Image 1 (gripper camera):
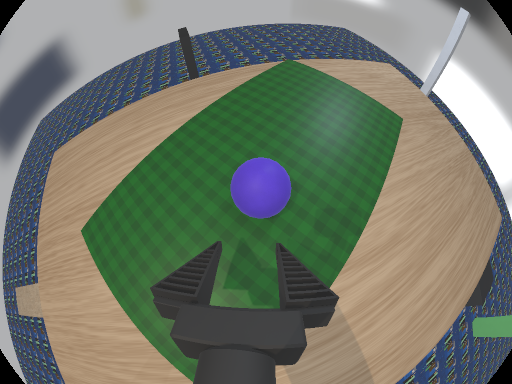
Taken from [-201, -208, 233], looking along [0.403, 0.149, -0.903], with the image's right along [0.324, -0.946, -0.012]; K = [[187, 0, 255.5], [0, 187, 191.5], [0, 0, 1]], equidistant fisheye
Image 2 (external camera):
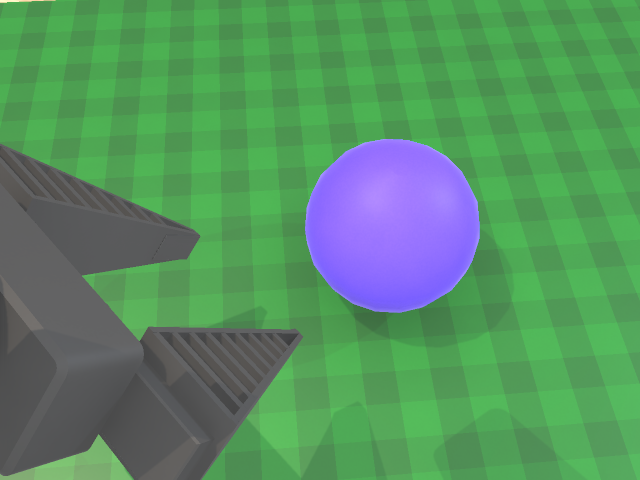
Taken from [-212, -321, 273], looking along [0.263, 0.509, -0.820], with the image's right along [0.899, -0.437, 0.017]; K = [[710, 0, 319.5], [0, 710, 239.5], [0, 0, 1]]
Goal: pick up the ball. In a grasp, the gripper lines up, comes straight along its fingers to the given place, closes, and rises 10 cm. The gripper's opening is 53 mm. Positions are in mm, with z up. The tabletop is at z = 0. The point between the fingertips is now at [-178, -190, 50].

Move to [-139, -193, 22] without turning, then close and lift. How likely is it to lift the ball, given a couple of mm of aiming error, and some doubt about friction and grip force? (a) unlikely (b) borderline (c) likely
a

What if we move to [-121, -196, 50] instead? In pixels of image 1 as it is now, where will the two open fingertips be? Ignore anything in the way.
[246, 198] and [296, 199]

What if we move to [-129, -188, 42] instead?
[237, 205] and [286, 205]

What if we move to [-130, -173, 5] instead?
[229, 212] and [270, 213]

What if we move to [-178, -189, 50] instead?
[220, 245] and [274, 246]

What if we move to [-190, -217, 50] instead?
[243, 267] and [298, 267]

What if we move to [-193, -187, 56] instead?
[211, 257] and [267, 260]

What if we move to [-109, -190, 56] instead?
[245, 184] and [294, 185]

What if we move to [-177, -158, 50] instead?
[194, 233] and [244, 236]
